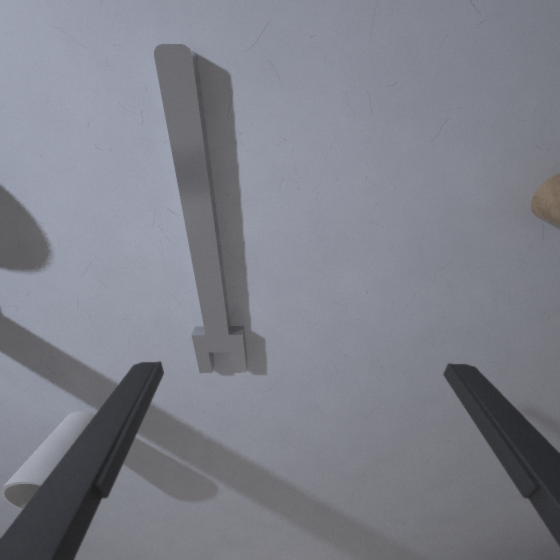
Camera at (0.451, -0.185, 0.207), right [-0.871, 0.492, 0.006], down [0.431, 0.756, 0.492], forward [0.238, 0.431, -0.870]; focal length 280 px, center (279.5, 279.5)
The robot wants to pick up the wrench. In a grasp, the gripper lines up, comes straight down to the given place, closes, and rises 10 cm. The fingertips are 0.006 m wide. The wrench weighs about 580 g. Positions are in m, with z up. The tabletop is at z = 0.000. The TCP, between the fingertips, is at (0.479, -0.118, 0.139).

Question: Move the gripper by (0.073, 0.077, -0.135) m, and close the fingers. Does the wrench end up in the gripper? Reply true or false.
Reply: false

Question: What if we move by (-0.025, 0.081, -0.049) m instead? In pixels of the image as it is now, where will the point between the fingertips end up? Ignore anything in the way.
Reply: (396, 374)

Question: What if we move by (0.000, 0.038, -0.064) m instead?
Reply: (325, 326)

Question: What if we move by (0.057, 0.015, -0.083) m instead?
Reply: (228, 317)

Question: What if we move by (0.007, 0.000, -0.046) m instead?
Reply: (283, 301)
